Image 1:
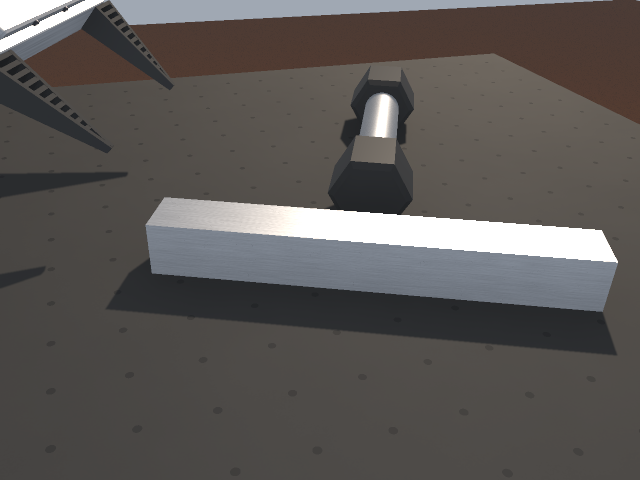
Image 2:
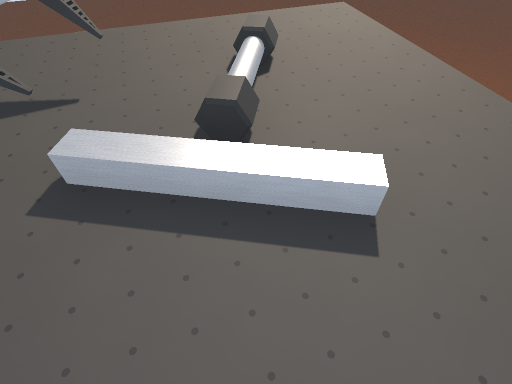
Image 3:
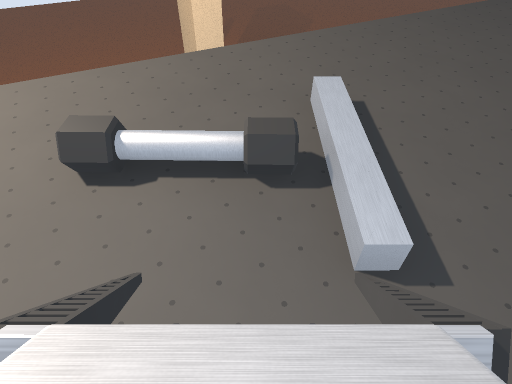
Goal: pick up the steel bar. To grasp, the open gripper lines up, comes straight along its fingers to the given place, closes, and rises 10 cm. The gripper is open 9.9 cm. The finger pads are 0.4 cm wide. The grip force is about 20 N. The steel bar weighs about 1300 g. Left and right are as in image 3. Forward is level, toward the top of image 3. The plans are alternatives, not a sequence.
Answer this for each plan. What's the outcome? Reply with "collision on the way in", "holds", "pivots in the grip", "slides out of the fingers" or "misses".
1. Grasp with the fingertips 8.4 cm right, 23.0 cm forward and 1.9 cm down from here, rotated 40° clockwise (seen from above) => slides out of the fingers
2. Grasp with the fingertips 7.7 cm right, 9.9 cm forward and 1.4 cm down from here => misses
